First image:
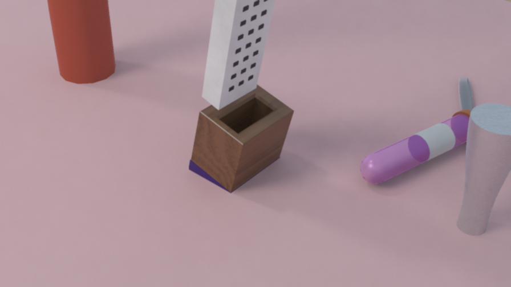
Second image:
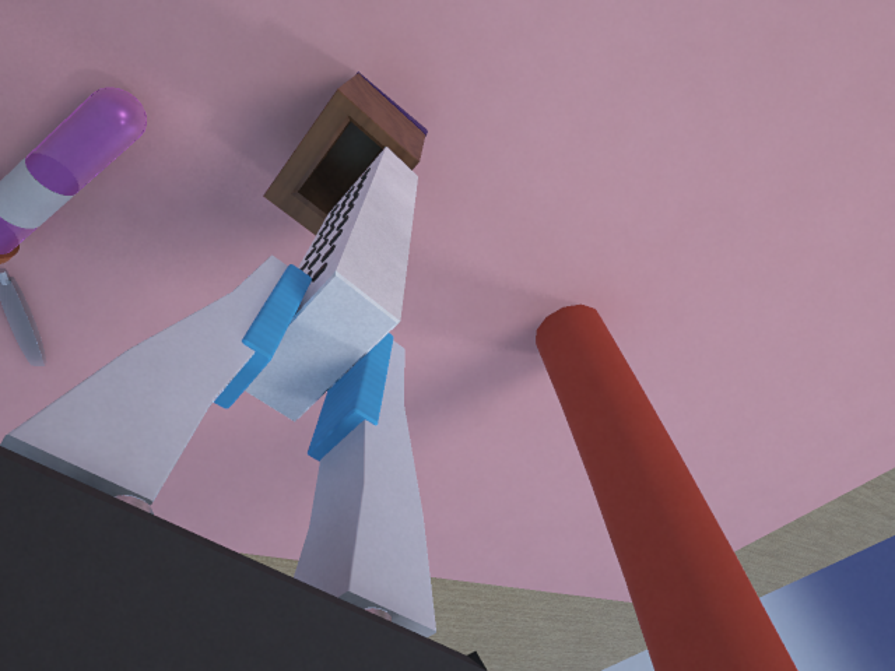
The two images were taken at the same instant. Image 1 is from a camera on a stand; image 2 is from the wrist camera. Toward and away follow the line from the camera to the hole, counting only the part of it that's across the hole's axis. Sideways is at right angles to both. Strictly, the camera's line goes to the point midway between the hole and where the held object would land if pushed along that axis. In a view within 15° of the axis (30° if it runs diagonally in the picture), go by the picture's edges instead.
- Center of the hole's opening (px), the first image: (247, 113)
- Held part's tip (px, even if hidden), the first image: (229, 92)
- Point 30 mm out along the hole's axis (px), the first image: (254, 84)
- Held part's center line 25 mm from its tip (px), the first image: (233, 68)
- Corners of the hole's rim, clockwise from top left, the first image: (219, 117), (255, 95), (274, 108), (238, 131)
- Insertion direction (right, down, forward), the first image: [-0.19, 0.70, 0.69]
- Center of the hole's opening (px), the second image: (339, 173)
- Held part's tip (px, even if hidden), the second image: (372, 195)
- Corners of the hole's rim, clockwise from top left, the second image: (349, 121), (385, 152), (331, 220), (296, 193)
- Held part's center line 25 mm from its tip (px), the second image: (365, 213)
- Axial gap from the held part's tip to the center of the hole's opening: 13 mm
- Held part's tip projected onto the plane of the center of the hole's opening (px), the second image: (376, 186)
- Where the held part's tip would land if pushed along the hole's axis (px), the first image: (226, 104)
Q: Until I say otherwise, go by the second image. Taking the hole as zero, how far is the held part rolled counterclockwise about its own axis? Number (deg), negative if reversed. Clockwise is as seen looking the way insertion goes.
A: -2
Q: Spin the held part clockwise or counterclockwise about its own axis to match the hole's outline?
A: Counterclockwise
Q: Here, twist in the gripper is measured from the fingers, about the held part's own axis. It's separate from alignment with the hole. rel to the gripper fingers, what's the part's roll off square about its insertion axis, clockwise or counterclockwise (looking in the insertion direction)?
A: clockwise
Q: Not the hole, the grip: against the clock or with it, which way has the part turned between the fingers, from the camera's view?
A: with
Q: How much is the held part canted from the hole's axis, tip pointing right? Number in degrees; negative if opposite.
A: -1
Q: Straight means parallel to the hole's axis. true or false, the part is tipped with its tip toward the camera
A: false
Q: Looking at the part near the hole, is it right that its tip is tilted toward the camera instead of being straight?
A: No
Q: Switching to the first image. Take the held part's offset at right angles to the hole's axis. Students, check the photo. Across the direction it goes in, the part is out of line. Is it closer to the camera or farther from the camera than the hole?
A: Farther
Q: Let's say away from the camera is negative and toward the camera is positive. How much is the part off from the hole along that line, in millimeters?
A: -4 mm
